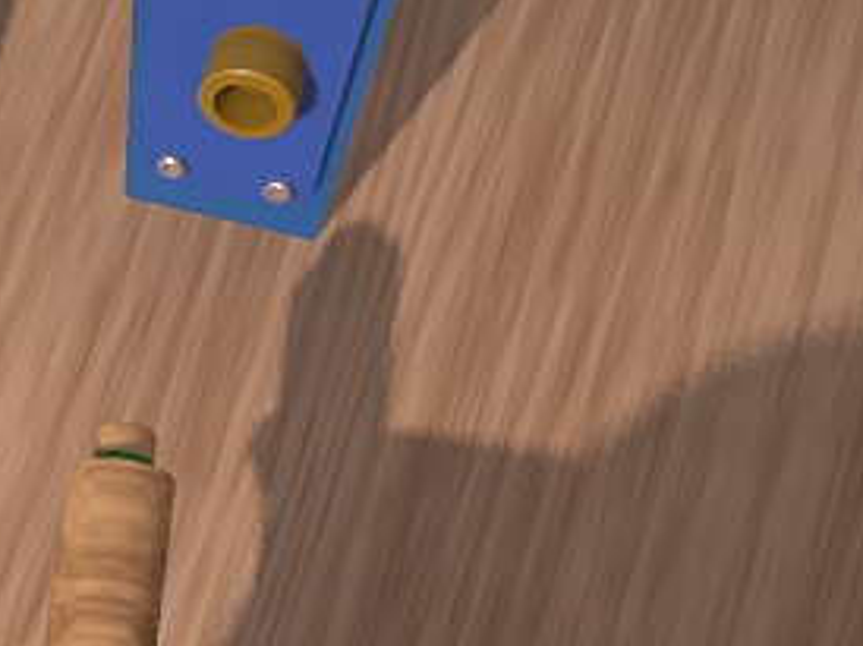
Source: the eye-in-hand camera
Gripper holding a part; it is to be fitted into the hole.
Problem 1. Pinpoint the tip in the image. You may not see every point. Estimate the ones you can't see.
(127, 433)
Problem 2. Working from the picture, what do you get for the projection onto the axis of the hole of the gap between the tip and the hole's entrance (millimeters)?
50.9
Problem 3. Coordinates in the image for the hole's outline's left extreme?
(213, 99)
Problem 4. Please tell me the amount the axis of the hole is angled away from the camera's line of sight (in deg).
54
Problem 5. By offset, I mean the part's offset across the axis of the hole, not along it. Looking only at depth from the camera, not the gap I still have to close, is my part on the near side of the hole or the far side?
It's on the near side.
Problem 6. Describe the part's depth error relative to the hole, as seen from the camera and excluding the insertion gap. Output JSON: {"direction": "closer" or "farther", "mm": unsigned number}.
{"direction": "closer", "mm": 2.3}
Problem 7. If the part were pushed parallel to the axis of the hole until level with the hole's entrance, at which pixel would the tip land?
(223, 90)
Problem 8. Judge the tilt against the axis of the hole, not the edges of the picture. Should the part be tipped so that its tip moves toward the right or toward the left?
Its tip should move toward the right.
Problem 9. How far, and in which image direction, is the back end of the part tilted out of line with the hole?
8° to the right
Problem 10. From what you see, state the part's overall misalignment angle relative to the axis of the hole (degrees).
8
